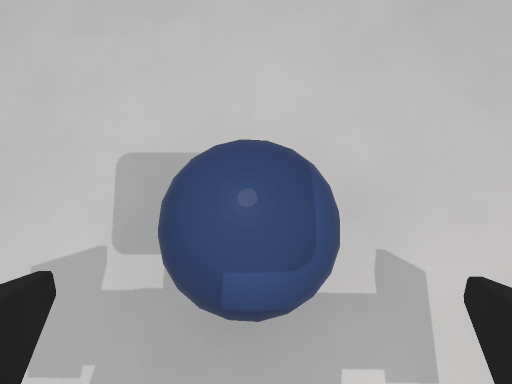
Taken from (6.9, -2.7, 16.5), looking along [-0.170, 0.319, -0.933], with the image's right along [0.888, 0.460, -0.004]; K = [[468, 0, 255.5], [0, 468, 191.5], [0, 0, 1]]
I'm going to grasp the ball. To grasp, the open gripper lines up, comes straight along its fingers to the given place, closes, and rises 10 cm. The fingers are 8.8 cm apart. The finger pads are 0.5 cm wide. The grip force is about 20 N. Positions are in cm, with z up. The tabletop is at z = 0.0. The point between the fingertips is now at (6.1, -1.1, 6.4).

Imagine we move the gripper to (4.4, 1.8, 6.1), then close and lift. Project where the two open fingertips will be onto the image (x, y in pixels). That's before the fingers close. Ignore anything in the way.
(73, 147) and (428, 151)

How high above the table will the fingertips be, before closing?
6.1 cm

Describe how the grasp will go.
The fingers miss it, and close on air.
